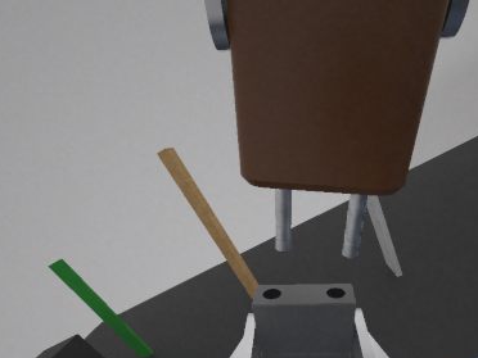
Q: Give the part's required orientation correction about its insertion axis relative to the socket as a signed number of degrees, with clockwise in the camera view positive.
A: -6.5°
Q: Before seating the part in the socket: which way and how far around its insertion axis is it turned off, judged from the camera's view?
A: clockwise 6.5°
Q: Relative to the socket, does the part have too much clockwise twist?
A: Yes.
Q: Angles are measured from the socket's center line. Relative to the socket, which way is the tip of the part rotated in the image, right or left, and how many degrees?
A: Left, 4.2 degrees
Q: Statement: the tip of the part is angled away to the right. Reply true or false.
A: false
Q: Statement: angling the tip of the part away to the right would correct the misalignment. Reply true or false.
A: true
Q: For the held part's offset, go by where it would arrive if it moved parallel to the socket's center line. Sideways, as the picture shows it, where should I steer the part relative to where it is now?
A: Further left
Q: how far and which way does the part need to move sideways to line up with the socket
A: 3.8 mm left
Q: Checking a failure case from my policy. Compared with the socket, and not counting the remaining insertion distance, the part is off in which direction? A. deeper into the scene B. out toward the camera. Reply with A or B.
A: A
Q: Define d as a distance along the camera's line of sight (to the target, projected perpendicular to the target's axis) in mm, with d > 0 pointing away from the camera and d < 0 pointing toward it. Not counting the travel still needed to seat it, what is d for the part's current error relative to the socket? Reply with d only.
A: 4.0
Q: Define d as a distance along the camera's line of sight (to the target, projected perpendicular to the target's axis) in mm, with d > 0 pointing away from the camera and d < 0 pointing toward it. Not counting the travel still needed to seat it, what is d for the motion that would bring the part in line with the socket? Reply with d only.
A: -4.0
